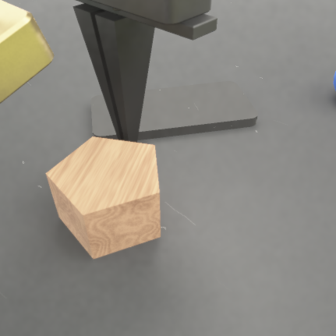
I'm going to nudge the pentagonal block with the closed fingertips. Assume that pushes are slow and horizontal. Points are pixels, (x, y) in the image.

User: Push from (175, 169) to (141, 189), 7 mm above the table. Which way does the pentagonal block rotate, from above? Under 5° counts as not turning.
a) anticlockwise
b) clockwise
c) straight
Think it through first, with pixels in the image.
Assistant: In the image, it goes mostly left.
The center of mass is at (110, 193). Projected to the push's height, it's at (112, 206).
The push's line passes through the center of mass.
Pushing left, through the center of mass, slides it with almost no turn.
Answer: c
